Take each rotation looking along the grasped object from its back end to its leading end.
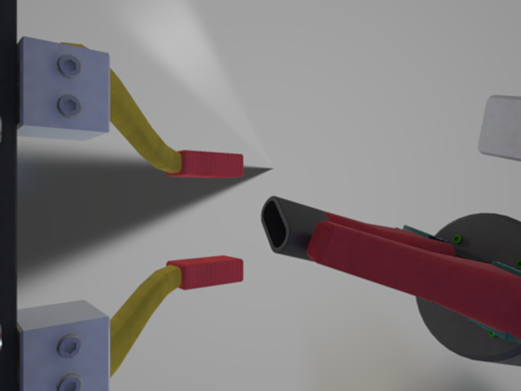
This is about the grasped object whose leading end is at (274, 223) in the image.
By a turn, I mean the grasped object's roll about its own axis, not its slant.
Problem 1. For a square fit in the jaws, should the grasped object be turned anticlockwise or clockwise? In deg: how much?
26° clockwise

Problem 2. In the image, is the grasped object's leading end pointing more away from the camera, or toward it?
Toward

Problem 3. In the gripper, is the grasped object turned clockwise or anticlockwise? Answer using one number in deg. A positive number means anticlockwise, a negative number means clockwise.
26
